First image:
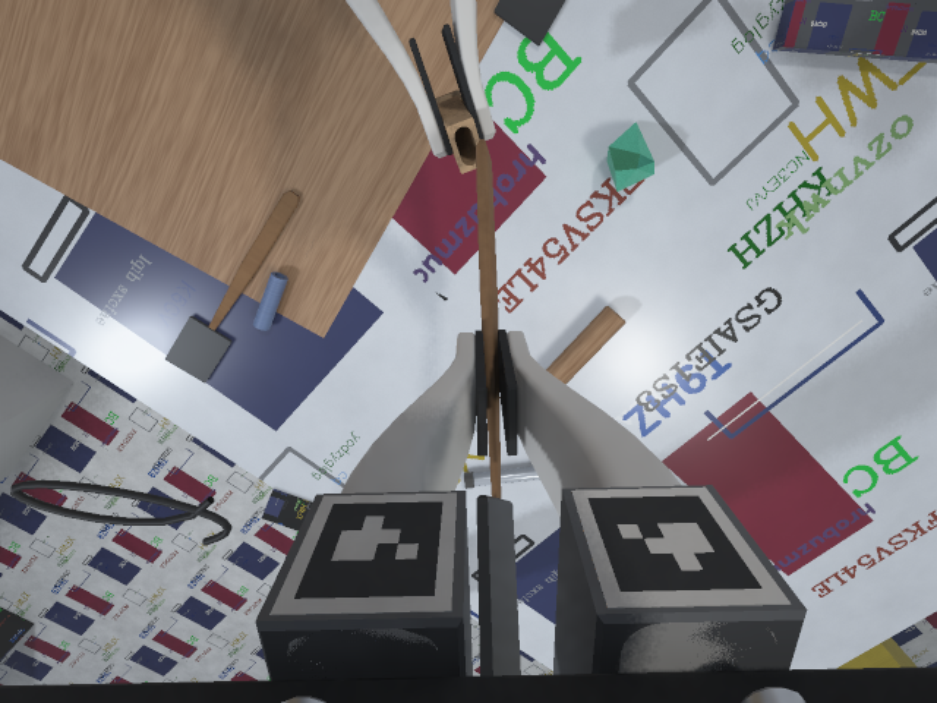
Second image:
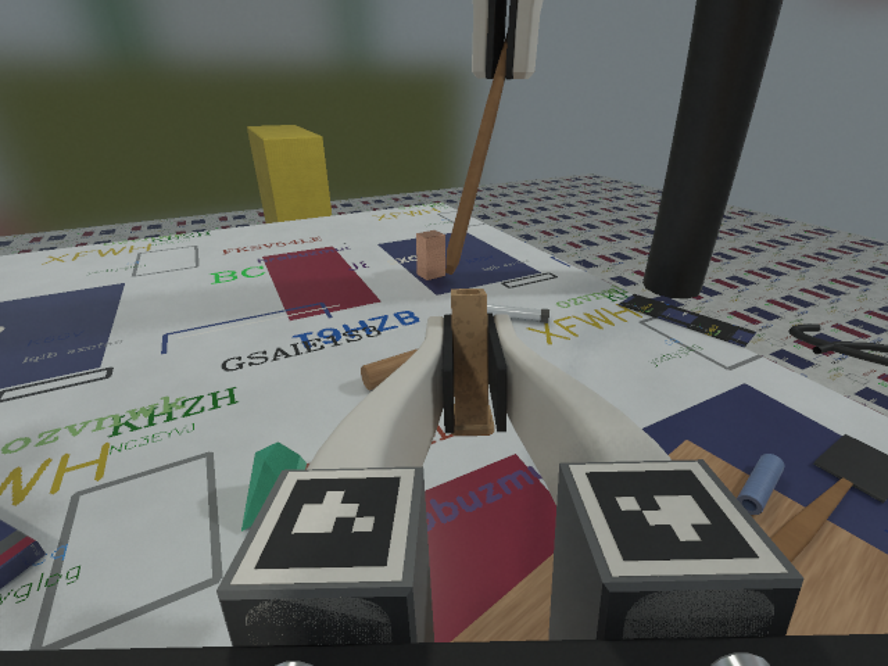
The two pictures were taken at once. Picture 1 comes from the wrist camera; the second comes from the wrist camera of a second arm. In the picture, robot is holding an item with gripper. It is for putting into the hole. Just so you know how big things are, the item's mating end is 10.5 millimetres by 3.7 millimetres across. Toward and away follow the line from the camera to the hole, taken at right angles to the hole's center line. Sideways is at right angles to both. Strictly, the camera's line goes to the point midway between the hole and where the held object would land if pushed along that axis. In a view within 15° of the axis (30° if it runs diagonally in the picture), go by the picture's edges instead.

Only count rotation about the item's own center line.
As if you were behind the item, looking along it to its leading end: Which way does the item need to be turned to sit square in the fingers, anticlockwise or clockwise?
Clockwise
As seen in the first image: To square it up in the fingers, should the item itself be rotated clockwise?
Yes
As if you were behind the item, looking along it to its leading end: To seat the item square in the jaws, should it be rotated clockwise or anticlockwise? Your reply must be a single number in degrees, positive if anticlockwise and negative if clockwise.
-14
